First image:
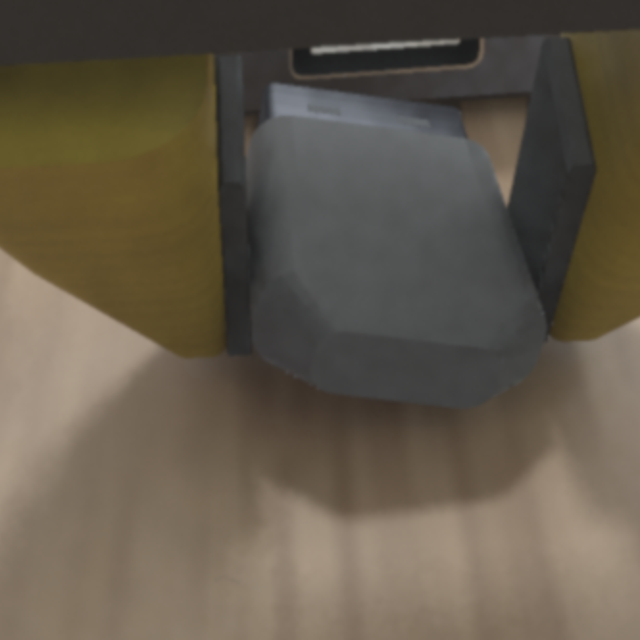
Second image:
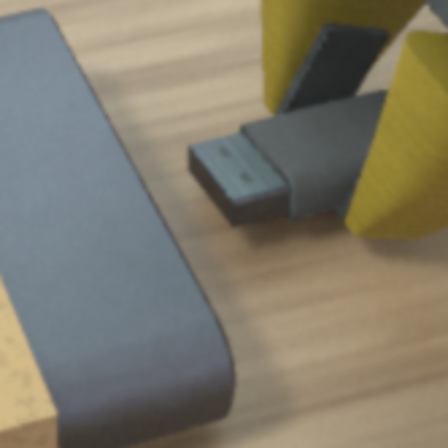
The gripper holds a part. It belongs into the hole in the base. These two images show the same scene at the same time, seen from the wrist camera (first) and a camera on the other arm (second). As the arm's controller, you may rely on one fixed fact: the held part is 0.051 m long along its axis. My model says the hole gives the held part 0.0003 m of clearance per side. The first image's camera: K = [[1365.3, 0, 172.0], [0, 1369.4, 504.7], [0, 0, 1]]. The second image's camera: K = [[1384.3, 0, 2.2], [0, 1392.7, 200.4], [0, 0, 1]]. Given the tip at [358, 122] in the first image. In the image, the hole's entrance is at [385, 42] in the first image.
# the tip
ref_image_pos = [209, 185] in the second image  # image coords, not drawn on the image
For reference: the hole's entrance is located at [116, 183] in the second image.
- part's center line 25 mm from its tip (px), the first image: [378, 227]
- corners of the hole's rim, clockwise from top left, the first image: [291, 20], [482, 6], [479, 64], [292, 77]
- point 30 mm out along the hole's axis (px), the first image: [412, 149]
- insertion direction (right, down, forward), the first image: [0.02, -0.65, 0.76]
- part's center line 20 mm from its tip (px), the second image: [300, 162]
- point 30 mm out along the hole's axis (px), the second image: [254, 148]
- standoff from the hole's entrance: 18.0 mm
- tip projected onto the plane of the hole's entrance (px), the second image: [125, 207]
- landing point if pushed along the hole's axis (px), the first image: [346, 60]
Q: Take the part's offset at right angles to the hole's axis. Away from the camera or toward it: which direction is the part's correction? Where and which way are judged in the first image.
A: Toward the camera.
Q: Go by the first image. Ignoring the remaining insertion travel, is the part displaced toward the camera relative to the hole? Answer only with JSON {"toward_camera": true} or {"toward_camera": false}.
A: {"toward_camera": false}
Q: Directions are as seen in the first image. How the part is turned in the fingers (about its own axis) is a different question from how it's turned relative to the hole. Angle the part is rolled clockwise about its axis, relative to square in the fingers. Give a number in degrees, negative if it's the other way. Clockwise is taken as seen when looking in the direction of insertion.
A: 11
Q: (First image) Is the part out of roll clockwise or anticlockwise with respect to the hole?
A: clockwise
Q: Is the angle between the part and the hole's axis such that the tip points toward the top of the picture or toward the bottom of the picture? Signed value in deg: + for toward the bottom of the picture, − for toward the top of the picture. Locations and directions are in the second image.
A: 0
